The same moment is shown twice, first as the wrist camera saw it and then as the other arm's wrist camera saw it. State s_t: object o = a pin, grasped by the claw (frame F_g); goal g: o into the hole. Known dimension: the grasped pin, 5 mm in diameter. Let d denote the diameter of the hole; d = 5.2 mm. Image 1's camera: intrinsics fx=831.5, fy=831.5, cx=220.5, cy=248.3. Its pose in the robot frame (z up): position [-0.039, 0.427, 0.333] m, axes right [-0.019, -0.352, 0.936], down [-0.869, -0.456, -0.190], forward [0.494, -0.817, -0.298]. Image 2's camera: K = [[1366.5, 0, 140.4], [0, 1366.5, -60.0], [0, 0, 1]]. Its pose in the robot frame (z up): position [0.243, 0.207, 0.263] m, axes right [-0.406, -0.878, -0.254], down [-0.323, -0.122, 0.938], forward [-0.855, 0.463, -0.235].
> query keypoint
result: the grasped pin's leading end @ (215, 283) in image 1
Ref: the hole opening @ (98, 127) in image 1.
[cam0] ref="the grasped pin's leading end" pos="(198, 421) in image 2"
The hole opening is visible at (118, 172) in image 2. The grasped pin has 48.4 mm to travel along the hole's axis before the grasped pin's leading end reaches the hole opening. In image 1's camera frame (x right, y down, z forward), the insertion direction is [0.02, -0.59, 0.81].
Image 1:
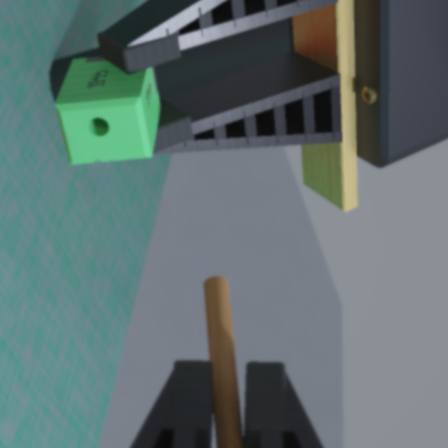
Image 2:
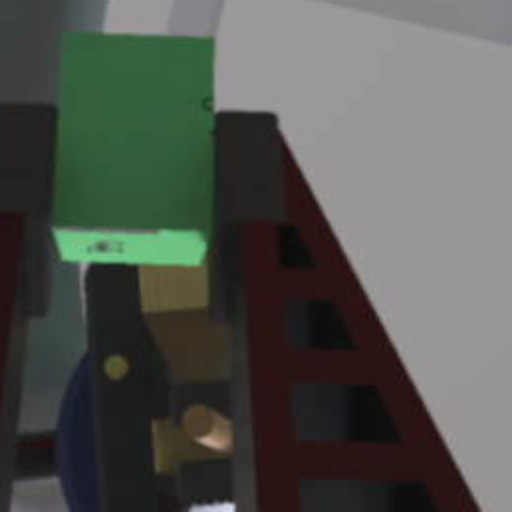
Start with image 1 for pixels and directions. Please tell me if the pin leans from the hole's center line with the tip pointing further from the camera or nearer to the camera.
Nearer
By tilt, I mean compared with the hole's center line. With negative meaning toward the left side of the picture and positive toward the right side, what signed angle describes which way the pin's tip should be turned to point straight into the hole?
+8°
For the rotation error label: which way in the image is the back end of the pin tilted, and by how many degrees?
Right, 8°
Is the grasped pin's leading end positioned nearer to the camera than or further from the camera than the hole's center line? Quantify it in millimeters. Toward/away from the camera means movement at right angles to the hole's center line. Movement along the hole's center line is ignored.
Further, 4.1 mm
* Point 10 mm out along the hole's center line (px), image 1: (92, 147)
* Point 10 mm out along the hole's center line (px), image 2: (118, 187)
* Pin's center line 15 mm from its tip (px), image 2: (215, 430)
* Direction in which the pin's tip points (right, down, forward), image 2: [-0.23, -0.41, -0.88]
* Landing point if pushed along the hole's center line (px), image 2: (218, 414)
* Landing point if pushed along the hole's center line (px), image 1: (220, 163)
